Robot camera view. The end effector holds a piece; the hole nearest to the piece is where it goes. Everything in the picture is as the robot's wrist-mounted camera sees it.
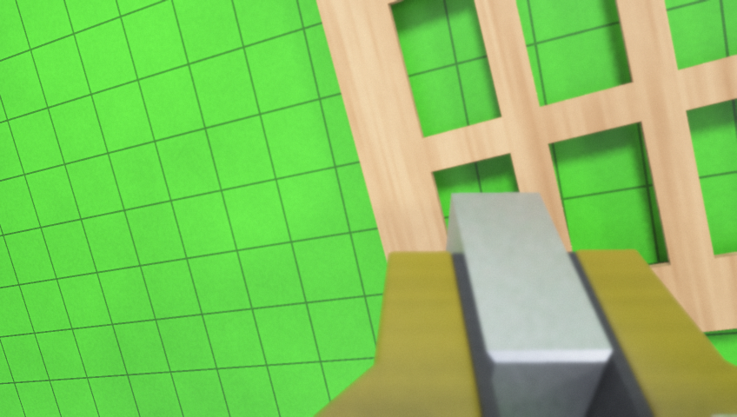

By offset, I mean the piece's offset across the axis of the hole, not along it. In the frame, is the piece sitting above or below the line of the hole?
Below

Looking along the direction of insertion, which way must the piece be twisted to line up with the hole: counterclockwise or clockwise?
counterclockwise

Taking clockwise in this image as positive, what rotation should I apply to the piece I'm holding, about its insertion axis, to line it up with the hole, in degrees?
-19°

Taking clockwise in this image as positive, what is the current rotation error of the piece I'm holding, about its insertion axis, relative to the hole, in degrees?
+19°

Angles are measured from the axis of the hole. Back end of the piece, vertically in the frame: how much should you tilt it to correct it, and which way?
24°, up

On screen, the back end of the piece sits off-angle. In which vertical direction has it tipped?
Down

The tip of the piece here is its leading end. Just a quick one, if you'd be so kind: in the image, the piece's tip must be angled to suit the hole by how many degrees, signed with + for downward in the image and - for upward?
+24°

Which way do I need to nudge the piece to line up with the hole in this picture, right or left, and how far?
Left, 1 mm

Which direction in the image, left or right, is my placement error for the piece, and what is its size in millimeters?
Right, 1 mm

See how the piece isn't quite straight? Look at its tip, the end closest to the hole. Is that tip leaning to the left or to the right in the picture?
Left
